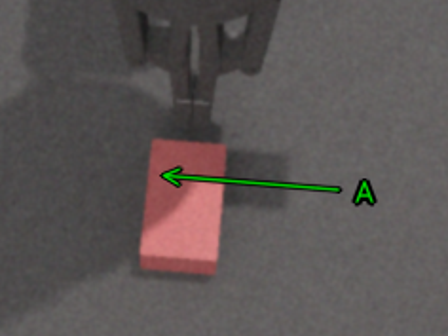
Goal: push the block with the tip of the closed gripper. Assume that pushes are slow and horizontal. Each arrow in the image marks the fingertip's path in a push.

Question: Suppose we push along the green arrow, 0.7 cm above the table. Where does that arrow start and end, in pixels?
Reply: From [338, 189] to [163, 175]

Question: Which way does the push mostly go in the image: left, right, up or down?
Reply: left

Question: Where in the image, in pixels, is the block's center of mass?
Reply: [183, 206]

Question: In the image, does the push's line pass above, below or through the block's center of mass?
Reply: Above it

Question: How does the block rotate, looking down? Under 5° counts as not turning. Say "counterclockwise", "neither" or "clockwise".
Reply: counterclockwise
